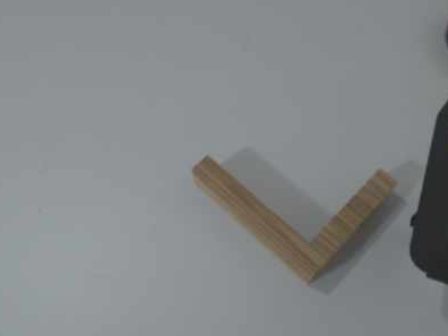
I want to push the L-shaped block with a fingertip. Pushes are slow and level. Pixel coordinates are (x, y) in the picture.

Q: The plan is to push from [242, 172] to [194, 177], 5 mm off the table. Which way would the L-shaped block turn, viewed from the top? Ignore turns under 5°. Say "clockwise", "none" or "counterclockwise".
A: counterclockwise
